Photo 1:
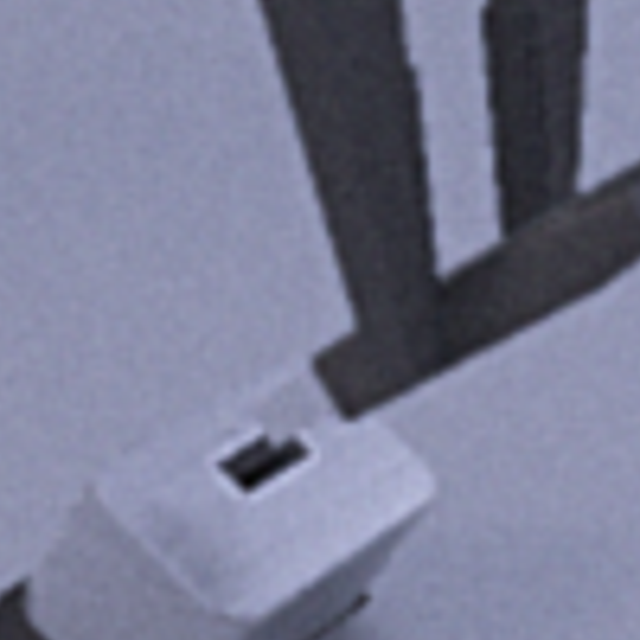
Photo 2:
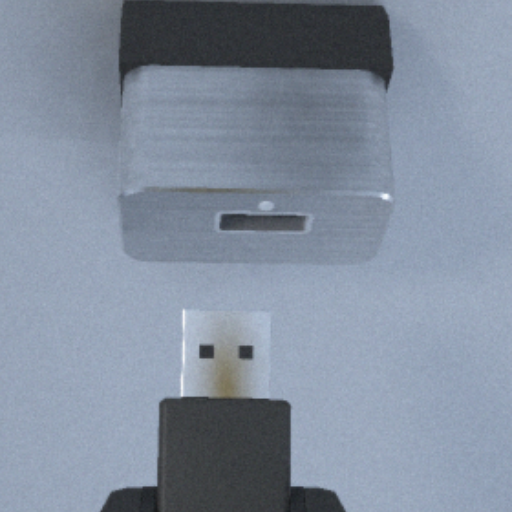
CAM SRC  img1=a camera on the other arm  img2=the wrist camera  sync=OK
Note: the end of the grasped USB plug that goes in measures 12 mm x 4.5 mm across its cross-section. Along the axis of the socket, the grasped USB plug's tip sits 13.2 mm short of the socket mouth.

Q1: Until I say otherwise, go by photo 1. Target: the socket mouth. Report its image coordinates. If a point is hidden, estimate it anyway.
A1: [264, 459]
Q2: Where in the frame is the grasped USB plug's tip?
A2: [295, 404]
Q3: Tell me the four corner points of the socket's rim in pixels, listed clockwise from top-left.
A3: [211, 464], [283, 421], [315, 453], [245, 498]
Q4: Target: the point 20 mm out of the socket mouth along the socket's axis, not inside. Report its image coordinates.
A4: [347, 336]
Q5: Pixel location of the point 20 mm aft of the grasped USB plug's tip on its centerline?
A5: [427, 330]
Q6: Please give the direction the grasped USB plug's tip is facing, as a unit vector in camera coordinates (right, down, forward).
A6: [-0.72, 0.26, 0.65]
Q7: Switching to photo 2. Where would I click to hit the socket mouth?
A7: [263, 222]
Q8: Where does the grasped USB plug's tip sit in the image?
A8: [227, 310]
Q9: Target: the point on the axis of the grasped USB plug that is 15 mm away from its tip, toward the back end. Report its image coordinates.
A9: [224, 421]
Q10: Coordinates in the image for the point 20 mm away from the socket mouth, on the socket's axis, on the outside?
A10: [266, 355]
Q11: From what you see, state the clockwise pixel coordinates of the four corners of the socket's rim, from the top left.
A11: [220, 213], [308, 215], [305, 231], [219, 229]
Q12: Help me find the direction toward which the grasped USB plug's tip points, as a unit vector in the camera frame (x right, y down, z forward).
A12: [0.02, -0.99, 0.16]
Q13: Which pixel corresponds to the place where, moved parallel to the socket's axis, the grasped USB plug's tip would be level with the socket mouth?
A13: [226, 225]
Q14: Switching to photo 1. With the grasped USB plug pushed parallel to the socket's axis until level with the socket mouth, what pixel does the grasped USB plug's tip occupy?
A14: [241, 484]
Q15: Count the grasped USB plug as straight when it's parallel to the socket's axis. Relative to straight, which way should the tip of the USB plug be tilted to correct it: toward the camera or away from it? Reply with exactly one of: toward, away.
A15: toward
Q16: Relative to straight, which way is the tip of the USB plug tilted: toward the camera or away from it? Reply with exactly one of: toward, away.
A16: away
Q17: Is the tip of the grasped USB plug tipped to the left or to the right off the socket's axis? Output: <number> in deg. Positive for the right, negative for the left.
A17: -19
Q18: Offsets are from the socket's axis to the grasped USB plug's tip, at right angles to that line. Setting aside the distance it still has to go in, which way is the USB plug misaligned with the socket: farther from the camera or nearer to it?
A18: Nearer
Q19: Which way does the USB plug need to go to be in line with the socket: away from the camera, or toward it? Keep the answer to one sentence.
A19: It needs to go away from the camera.
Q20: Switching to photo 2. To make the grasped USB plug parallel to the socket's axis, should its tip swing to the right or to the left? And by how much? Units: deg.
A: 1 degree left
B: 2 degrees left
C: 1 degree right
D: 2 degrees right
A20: B
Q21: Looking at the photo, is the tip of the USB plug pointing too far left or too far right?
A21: It's pointing too far right.
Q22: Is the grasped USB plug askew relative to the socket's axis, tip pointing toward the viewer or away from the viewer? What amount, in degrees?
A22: 20 degrees toward
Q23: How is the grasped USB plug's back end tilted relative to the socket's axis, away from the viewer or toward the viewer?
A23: Away
